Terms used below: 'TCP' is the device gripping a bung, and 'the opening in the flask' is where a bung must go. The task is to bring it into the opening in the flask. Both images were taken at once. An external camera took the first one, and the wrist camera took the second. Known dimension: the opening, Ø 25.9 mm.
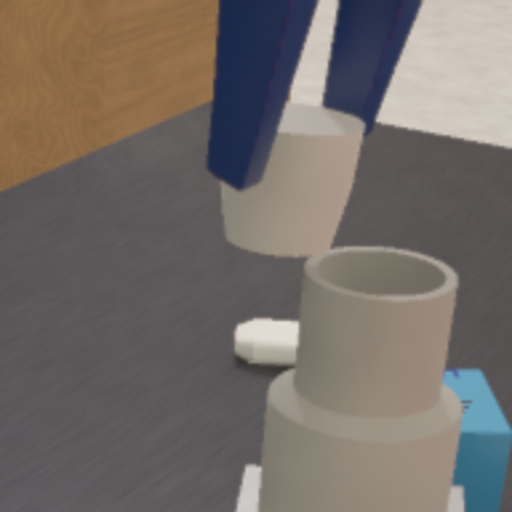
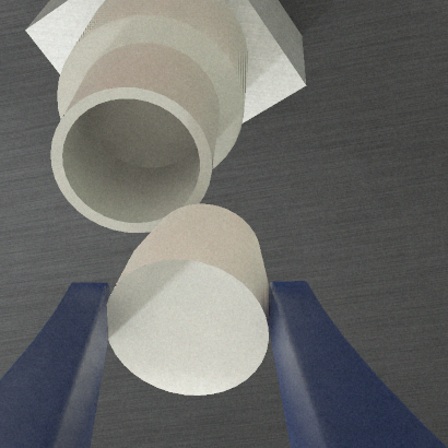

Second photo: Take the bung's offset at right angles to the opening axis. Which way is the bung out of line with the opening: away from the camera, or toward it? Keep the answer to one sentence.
It is out of line away from the camera.
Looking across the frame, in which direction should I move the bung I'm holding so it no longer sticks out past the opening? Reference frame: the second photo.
To the left.
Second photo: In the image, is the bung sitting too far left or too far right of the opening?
Right
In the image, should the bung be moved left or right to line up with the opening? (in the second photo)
Left
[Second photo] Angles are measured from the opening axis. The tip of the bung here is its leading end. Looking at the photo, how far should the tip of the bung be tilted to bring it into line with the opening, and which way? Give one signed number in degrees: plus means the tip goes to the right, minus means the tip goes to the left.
-4°
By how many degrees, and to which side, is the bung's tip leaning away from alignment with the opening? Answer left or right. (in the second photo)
4 degrees, right
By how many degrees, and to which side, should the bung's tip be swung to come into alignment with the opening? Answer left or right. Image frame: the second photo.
4 degrees, left
